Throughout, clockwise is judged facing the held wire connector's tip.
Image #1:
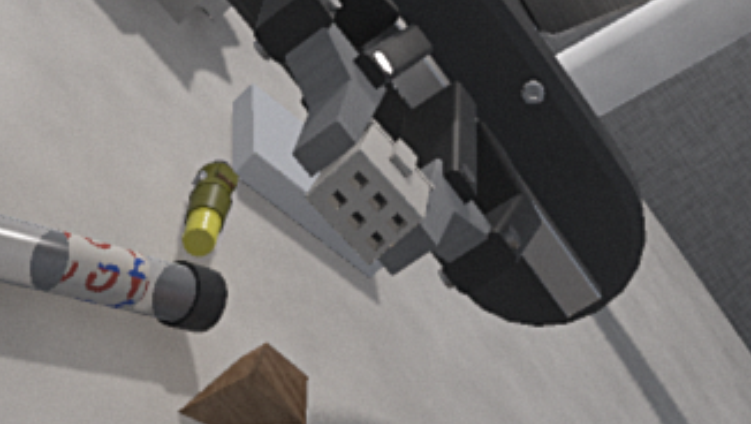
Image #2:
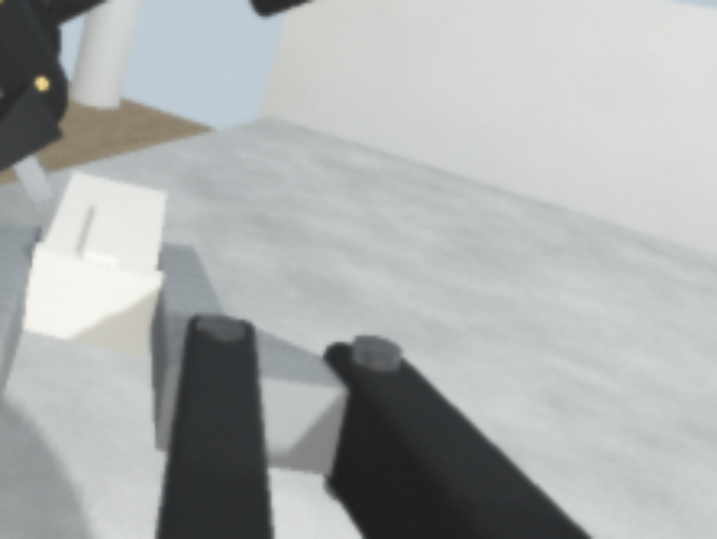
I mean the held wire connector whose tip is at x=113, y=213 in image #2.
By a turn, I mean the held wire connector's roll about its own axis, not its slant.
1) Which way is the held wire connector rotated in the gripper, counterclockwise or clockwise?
Counterclockwise

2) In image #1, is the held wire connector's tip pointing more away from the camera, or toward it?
Toward
